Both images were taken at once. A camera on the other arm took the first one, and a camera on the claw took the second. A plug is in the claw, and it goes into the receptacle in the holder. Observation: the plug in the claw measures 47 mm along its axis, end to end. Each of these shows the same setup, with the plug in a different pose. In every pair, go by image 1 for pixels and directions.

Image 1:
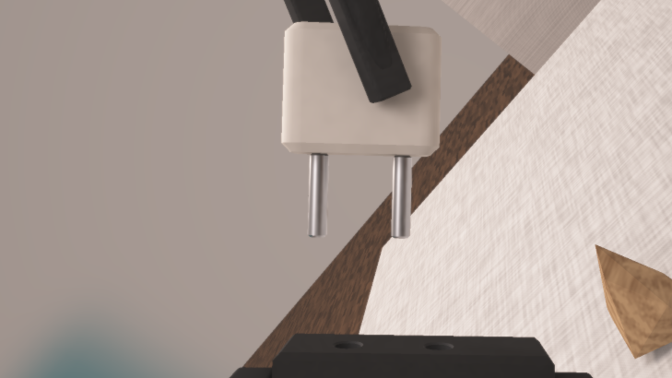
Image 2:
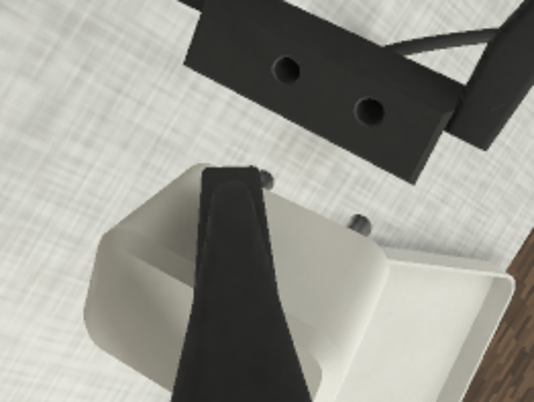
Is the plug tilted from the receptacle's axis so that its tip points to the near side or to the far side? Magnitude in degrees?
Near side, 1°
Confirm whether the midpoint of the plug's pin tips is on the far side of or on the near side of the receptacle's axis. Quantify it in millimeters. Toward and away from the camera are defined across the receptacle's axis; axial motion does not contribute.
Far side, 13 mm
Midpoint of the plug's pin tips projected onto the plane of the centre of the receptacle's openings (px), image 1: (357, 330)

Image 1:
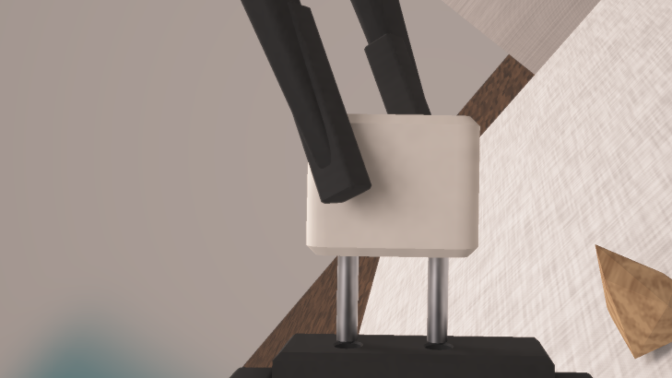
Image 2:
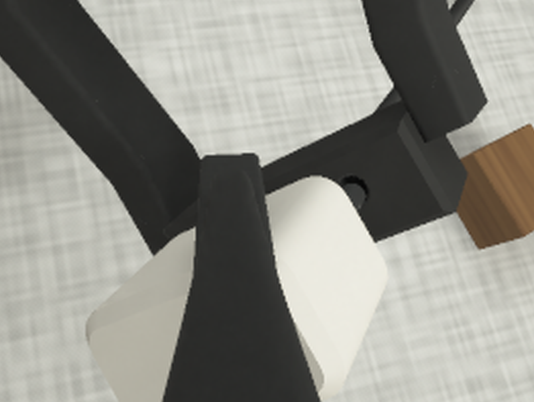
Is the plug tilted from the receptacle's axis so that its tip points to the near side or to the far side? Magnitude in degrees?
0°
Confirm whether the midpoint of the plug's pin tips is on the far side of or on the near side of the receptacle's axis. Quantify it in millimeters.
0 mm
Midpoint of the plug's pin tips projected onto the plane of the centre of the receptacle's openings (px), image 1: (391, 344)
